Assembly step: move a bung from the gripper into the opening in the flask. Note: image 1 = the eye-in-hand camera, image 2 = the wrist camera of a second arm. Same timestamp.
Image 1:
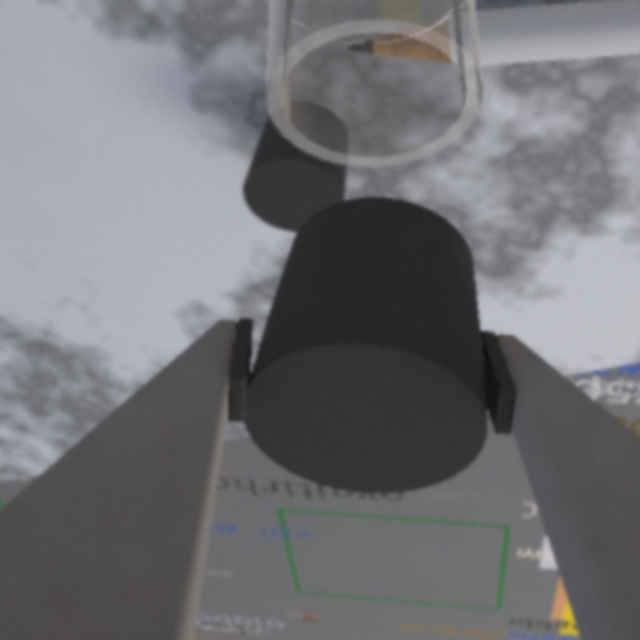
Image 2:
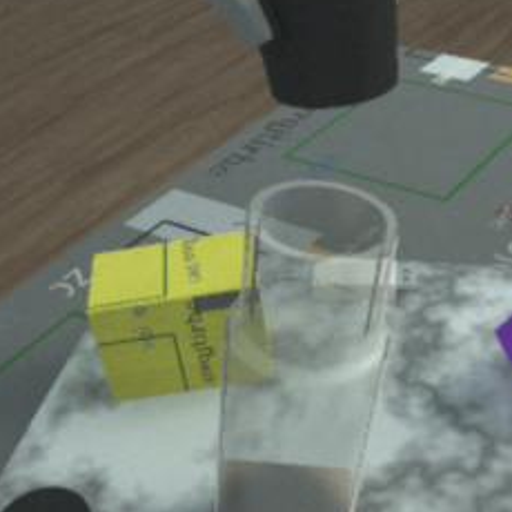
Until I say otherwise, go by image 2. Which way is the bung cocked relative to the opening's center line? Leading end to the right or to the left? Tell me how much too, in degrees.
14° right
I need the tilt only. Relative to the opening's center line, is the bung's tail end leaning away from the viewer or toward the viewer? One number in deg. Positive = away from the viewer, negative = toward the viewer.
+2
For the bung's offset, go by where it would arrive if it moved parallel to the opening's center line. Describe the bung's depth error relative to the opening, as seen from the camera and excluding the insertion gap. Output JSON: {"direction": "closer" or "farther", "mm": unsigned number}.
{"direction": "farther", "mm": 1}
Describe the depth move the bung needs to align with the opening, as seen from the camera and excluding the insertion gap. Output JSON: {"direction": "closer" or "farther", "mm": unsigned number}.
{"direction": "closer", "mm": 1}
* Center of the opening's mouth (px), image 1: (374, 99)
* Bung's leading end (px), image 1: (381, 266)
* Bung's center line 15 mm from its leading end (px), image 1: (372, 342)
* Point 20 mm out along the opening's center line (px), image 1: (377, 196)
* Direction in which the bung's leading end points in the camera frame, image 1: [0.10, -0.72, 0.69]
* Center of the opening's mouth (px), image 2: (322, 218)
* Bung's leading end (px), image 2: (334, 84)
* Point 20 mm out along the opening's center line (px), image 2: (332, 143)
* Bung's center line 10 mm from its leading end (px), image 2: (328, 41)
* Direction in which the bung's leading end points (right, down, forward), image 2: [0.17, 0.77, 0.61]
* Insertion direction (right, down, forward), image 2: [-0.06, 0.74, 0.67]
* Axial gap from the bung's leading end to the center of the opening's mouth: 34 mm
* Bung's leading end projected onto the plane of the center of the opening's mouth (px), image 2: (318, 215)
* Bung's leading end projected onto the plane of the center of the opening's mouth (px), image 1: (376, 93)
